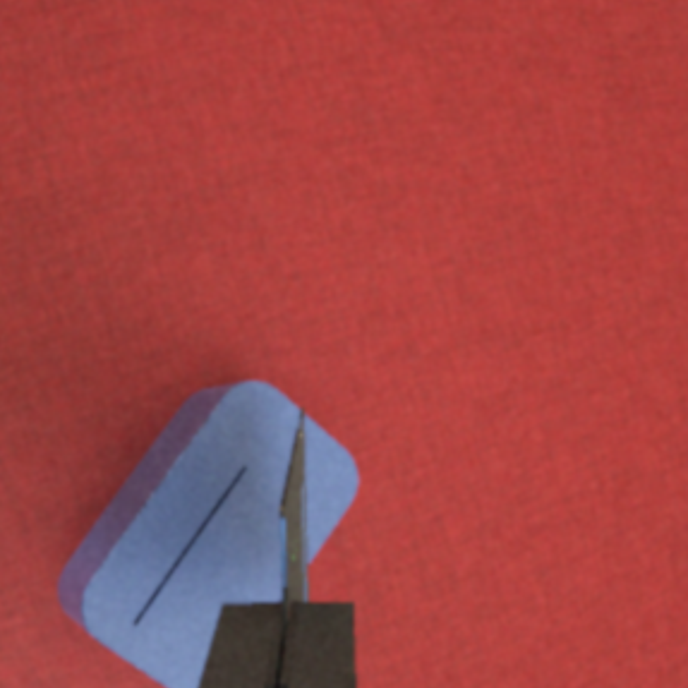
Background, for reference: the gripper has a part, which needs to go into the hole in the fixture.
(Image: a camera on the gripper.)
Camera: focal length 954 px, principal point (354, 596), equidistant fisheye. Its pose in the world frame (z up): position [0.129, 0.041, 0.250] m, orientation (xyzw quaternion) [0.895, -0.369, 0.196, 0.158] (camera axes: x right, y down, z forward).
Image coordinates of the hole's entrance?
(190, 544)
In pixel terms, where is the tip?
(305, 511)
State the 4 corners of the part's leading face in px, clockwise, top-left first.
(301, 412), (304, 412), (309, 603), (305, 603)
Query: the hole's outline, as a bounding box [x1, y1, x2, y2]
[134, 467, 246, 623]
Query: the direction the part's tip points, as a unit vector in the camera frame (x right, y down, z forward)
[-0.01, -0.38, 0.92]
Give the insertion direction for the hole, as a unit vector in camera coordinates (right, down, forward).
[-0.47, -0.14, 0.87]
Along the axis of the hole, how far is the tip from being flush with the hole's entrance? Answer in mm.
31.3 mm
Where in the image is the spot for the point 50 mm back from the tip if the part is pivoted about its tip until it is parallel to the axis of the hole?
(405, 525)
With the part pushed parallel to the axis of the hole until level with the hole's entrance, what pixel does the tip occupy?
(259, 504)
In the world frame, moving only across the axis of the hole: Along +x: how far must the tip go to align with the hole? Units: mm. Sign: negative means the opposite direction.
-22.3
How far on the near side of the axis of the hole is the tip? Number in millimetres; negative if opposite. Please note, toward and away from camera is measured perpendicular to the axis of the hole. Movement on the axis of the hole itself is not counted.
-17.9
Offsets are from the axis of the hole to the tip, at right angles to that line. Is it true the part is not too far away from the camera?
No
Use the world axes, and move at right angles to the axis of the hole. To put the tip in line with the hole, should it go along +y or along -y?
+y
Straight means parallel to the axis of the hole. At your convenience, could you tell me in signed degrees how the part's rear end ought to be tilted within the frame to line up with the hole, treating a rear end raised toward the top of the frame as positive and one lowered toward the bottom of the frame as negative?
+19°
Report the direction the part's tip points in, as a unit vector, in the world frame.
[0.48, -0.13, -0.87]
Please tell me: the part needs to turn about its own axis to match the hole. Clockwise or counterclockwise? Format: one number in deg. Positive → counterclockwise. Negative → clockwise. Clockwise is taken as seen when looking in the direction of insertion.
-42
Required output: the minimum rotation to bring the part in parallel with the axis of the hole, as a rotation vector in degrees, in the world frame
[8, 29, 0]
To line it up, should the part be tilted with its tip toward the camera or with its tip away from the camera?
Tilt it 24° with its tip toward the camera.
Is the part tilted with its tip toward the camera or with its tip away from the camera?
It's tilted 24° with its tip away from the camera.
